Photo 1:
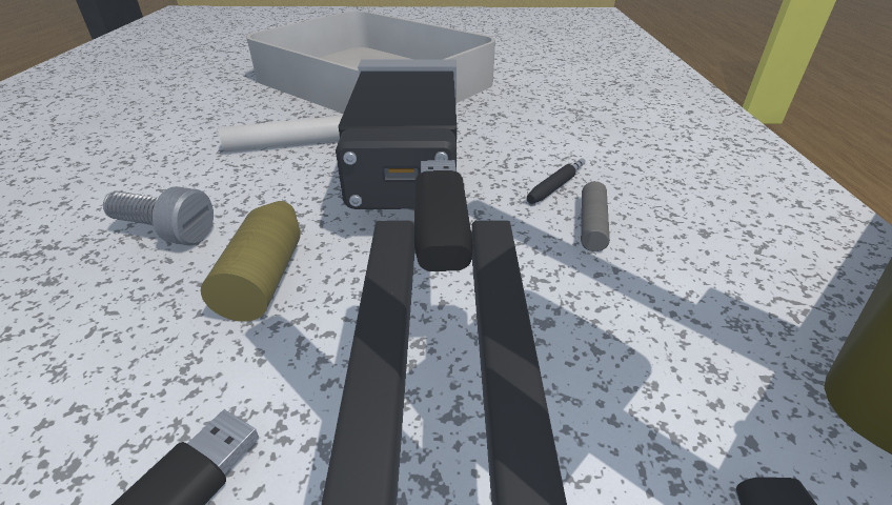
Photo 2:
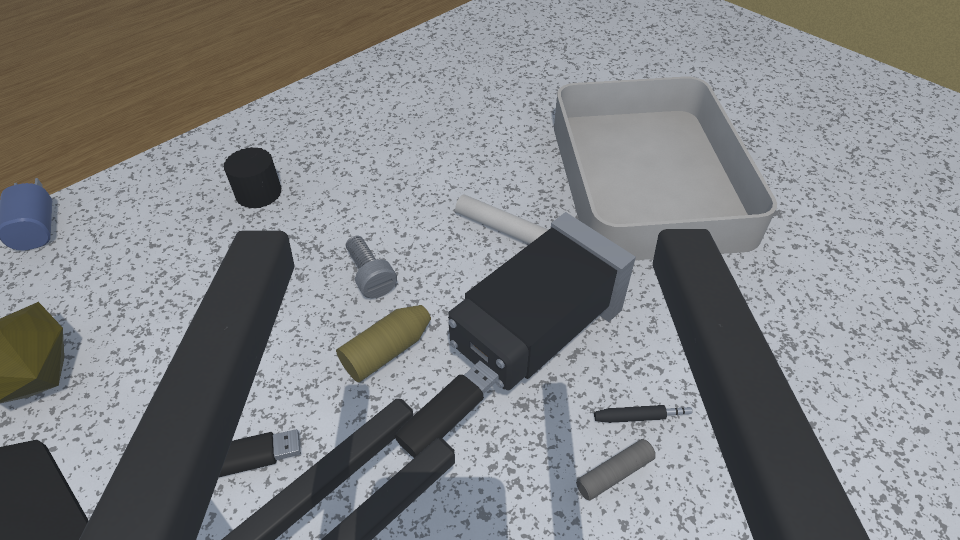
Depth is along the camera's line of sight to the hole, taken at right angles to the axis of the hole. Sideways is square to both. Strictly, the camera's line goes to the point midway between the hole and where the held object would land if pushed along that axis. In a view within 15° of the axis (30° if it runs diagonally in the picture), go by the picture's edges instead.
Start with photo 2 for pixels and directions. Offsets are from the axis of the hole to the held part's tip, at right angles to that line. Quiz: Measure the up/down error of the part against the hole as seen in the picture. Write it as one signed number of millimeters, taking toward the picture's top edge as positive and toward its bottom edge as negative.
-9.6 mm

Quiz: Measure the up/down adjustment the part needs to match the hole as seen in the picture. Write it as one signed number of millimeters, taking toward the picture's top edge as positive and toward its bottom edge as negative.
+9.6 mm

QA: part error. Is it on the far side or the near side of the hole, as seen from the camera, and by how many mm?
Near side, 12.1 mm

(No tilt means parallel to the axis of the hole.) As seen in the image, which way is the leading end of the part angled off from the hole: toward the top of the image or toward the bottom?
top

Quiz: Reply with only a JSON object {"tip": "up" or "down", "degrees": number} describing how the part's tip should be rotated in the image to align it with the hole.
{"tip": "down", "degrees": 2}
